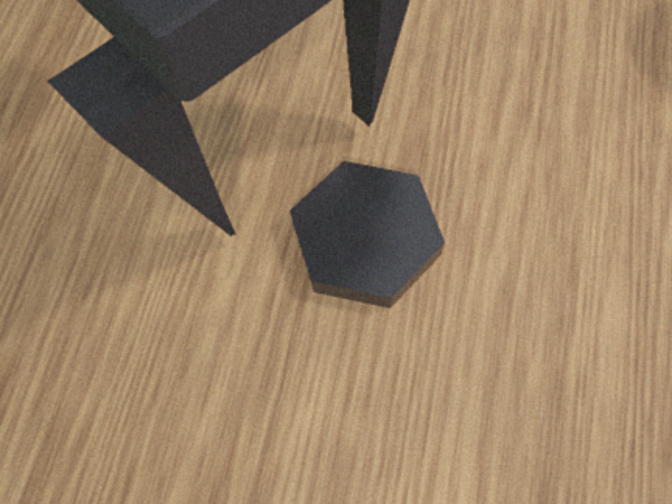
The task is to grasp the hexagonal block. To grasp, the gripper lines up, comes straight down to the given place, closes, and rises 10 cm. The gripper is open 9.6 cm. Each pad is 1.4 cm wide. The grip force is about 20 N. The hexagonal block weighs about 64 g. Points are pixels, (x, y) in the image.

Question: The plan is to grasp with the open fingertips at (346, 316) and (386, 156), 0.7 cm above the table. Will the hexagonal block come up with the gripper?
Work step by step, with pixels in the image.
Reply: Way in: clear.
The fingers overlap it by 0.9 cm from their tips.
Width at the pads: 7.0 cm
Once gripped, the pads press on it head-on.
Weight: about 64 g
Center of mass: (366, 233), 0.0 cm horizontally from the middle of where it's gripped
The pads can hold that.
Answer: Yes
